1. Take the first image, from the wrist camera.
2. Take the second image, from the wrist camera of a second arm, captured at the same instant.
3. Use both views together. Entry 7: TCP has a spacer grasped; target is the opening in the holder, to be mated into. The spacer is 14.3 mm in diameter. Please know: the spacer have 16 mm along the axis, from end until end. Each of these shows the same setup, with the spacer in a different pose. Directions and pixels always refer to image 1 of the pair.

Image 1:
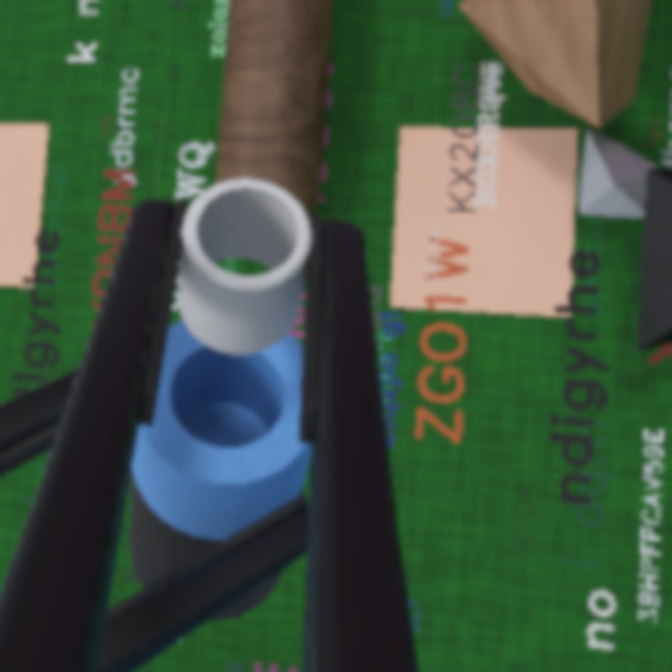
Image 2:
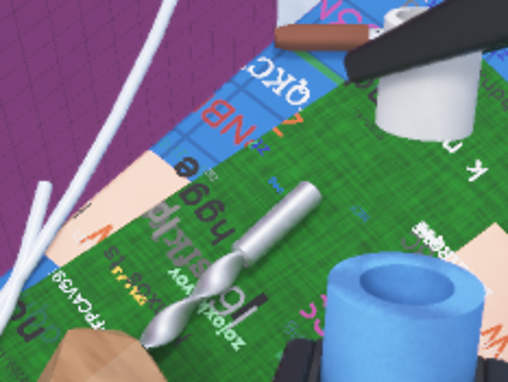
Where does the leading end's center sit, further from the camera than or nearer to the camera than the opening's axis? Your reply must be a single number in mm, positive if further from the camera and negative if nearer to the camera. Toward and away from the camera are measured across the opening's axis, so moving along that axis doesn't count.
0

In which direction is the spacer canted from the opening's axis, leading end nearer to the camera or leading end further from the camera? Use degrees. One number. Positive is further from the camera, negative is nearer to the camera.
0.0

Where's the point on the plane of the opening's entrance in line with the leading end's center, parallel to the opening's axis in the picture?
(227, 394)

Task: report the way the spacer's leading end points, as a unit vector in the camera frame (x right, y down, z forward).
[-0.08, 0.59, 0.80]

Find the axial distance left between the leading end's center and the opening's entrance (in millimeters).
26

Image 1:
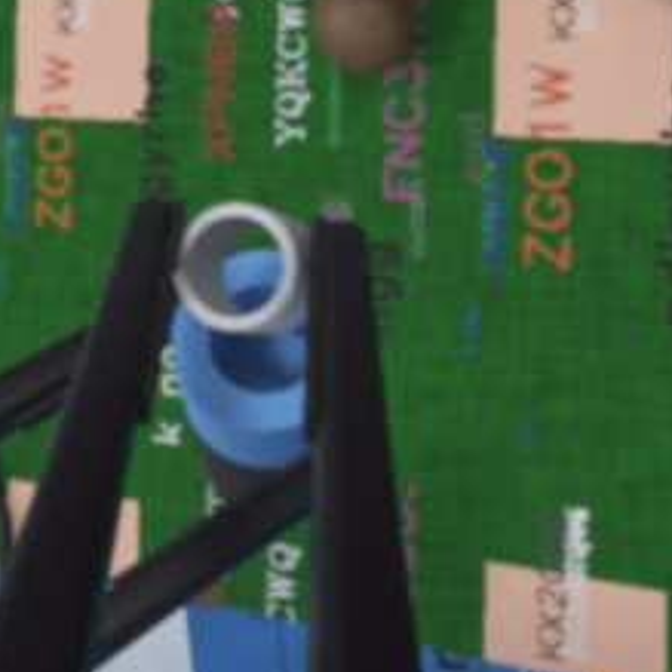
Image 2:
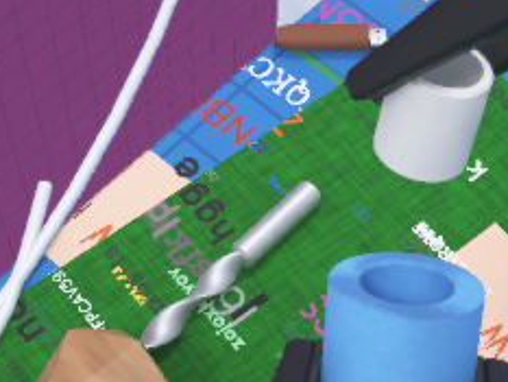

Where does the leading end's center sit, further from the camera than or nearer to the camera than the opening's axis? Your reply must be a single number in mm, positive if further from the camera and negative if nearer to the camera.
1

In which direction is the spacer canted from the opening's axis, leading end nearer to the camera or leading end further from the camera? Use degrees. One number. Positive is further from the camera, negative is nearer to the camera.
15.9

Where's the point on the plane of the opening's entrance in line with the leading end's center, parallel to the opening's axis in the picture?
(275, 330)

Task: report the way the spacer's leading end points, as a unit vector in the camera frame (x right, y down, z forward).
[0.24, 0.17, 0.96]

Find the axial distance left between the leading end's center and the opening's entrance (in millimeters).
21

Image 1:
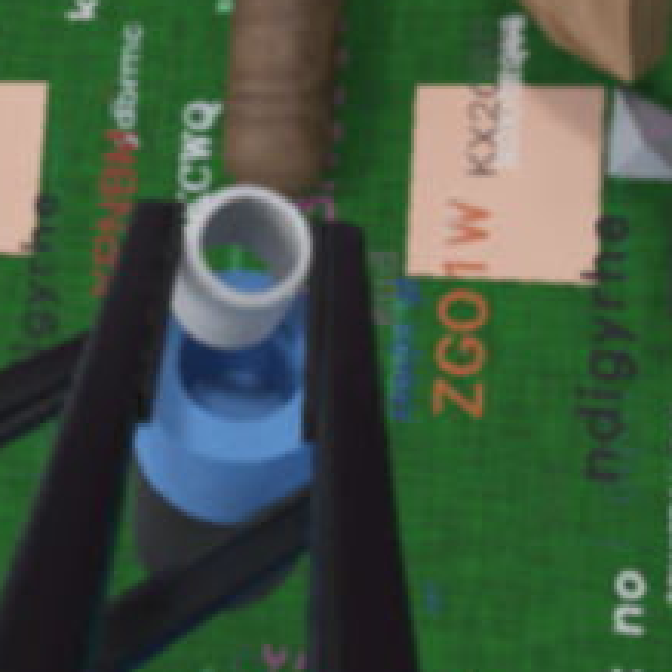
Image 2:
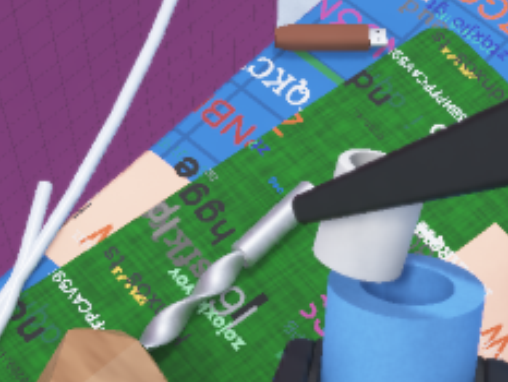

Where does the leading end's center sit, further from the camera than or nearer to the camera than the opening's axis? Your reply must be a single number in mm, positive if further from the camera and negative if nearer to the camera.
8

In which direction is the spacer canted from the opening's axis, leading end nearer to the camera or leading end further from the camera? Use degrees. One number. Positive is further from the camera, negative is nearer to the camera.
8.4

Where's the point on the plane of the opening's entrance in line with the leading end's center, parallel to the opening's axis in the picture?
(227, 297)

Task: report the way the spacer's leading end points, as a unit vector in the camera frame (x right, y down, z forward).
[-0.18, 0.43, 0.88]

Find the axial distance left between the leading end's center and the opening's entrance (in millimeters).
2

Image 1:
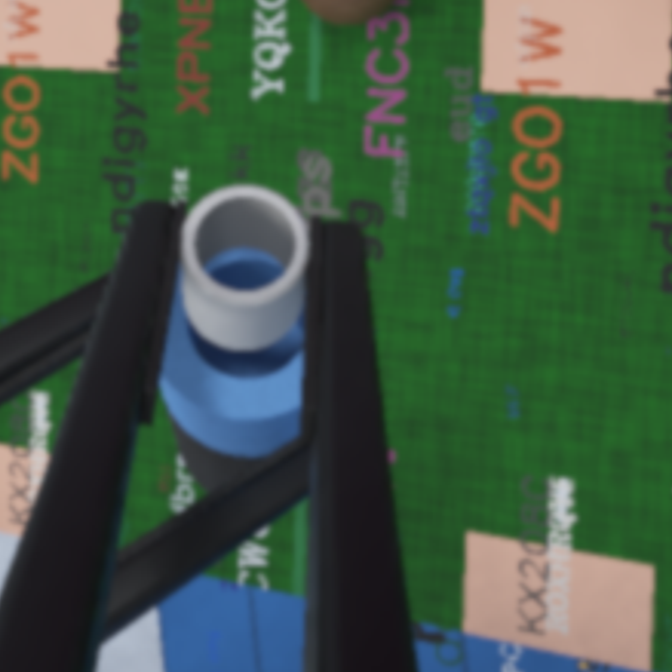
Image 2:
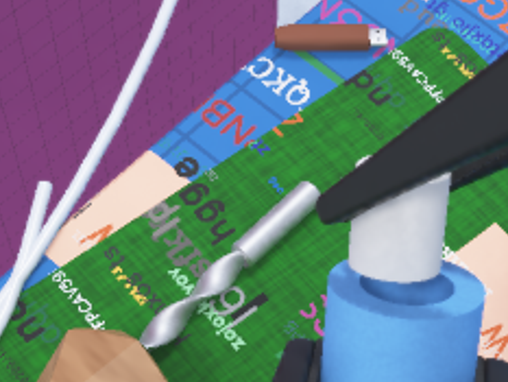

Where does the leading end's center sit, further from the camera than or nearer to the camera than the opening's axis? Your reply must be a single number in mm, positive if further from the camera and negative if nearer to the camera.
2

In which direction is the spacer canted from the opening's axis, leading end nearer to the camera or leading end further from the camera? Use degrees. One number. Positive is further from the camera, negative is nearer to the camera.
-1.7

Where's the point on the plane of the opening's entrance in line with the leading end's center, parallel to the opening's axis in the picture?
(244, 299)

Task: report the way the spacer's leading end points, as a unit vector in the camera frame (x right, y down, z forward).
[-0.03, 0.46, 0.89]

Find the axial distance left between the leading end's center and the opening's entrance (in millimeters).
3
